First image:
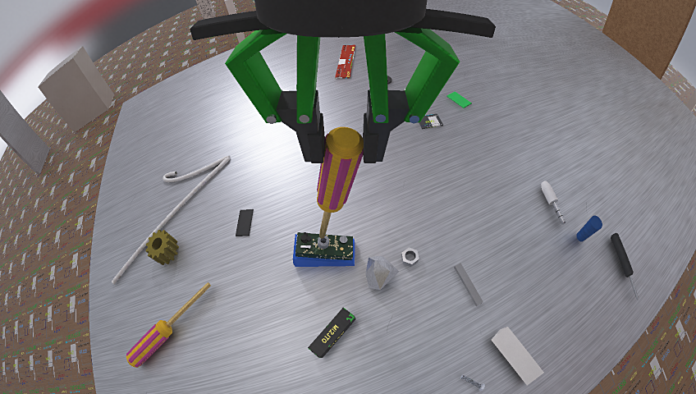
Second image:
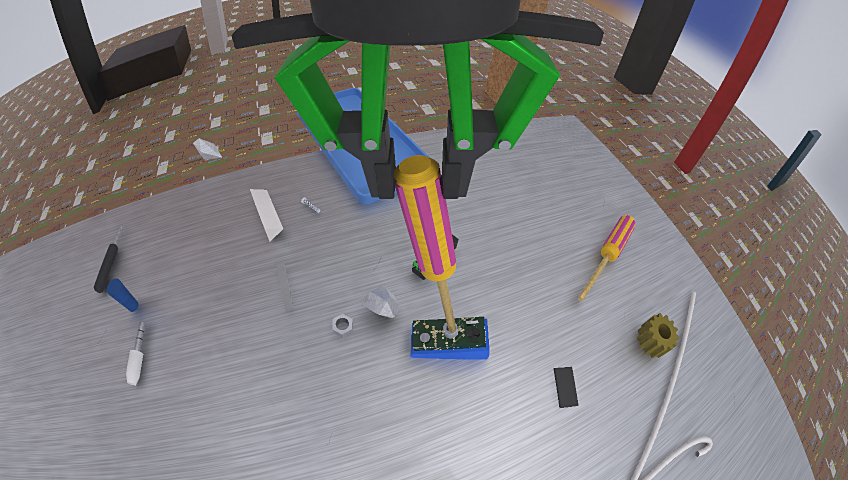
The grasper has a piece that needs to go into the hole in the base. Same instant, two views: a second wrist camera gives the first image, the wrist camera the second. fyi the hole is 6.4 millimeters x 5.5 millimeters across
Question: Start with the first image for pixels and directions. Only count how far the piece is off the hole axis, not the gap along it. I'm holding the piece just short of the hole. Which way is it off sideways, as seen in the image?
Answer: Left.
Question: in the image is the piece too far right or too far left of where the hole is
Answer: too far left
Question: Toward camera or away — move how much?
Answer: 2.8 mm toward the camera.
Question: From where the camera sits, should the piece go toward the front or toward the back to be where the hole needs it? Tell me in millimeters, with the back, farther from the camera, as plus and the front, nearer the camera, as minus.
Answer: -2.8 mm
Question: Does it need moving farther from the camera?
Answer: No.
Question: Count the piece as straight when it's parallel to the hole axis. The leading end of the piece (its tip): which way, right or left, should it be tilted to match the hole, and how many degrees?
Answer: Right, 2°
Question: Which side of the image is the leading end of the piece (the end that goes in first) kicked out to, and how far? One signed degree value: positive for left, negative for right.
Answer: 2°
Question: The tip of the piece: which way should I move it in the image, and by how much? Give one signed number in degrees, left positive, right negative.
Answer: -2°
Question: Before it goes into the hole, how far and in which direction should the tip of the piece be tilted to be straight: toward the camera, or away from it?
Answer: 5° toward the camera
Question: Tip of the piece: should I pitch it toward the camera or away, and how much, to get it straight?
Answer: Toward, 5°
